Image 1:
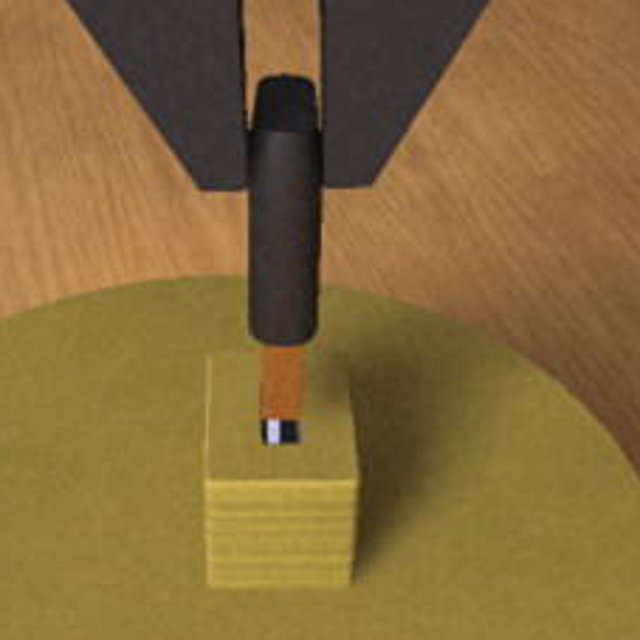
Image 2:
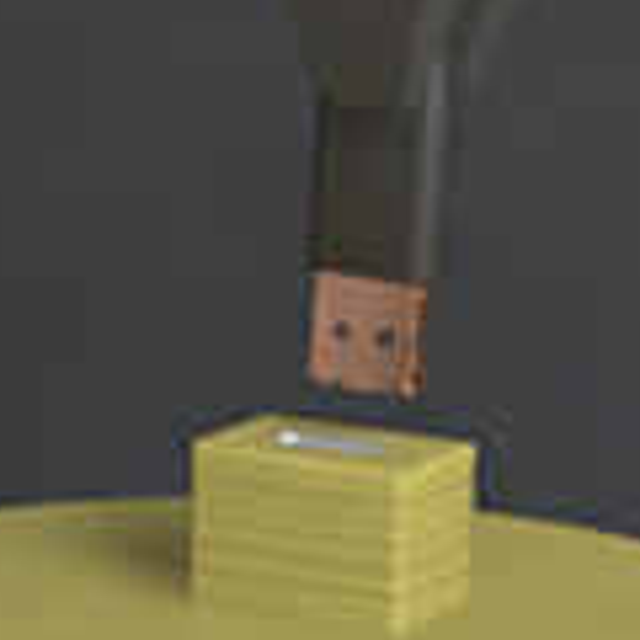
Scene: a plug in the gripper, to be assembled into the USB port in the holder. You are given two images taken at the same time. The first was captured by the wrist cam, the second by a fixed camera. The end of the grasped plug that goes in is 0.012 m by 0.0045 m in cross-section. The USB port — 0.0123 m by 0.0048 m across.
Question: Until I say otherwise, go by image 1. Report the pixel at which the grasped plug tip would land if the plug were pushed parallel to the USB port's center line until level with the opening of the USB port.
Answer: x=279, y=432
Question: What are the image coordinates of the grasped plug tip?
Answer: x=280, y=387
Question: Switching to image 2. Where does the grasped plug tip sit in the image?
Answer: x=368, y=384
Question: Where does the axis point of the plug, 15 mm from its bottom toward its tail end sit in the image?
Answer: x=378, y=245
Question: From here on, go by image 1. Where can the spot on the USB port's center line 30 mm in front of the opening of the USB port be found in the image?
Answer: x=284, y=204
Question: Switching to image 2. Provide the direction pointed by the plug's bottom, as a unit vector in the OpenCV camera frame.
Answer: [-0.07, 0.94, 0.34]
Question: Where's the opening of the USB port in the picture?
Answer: x=333, y=443
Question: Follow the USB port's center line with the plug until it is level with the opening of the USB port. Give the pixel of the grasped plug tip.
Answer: x=365, y=448
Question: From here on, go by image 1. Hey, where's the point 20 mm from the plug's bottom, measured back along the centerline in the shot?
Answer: x=283, y=249
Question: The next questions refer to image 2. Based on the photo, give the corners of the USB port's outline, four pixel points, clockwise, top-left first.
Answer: x=273, y=439, x=292, y=432, x=394, y=446, x=375, y=454
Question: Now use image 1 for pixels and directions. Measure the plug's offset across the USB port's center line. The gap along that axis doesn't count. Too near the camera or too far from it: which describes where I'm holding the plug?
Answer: Too near the camera.
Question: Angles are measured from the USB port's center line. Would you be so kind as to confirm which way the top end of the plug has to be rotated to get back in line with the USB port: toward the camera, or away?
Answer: Away
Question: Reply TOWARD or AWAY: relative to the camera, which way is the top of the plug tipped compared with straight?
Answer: TOWARD
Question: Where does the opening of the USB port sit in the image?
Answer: x=280, y=411
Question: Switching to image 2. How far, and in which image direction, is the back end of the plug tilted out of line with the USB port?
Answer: 2° to the right
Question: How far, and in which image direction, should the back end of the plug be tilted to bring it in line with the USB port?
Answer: 2° to the left
